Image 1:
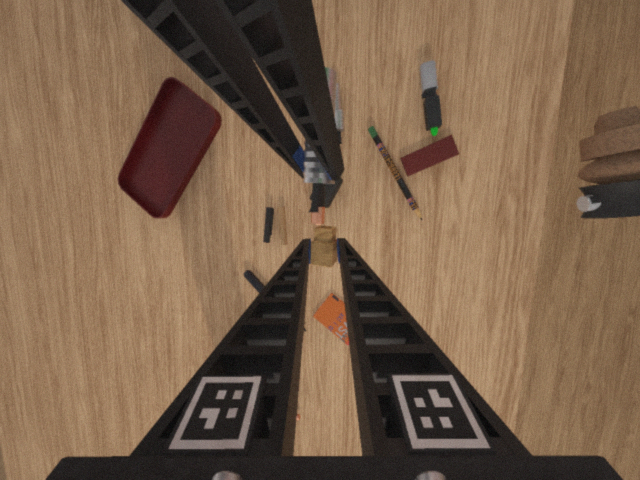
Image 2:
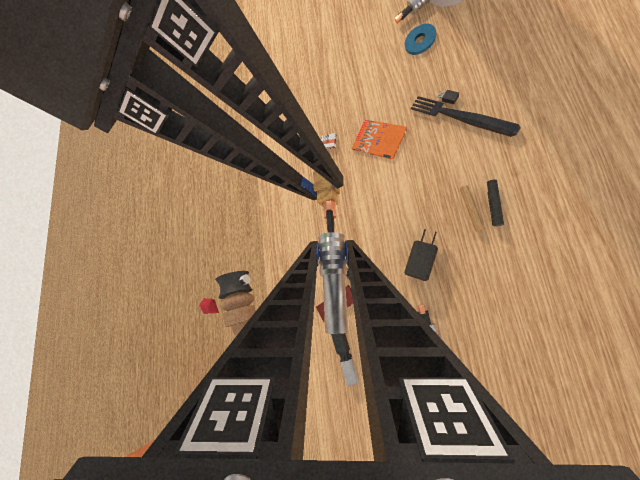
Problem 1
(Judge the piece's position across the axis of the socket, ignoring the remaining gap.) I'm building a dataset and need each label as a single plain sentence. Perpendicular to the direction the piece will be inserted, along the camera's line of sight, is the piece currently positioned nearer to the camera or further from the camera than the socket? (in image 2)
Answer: It is positioned nearer to the camera.
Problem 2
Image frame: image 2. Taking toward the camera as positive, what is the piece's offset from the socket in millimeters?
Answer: 7.4 mm
